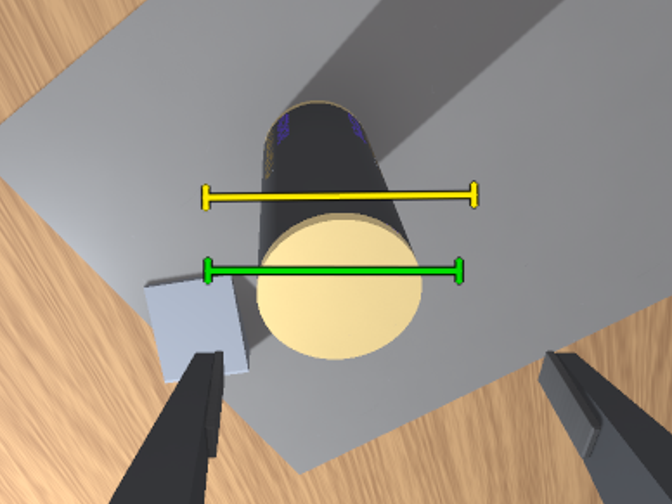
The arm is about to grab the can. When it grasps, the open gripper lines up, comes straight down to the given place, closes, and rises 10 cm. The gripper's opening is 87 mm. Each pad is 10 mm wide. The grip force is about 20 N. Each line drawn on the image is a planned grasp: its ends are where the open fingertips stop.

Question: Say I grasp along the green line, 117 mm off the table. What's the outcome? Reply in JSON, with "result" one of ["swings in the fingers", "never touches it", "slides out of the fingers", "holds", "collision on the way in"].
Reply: {"result": "holds"}
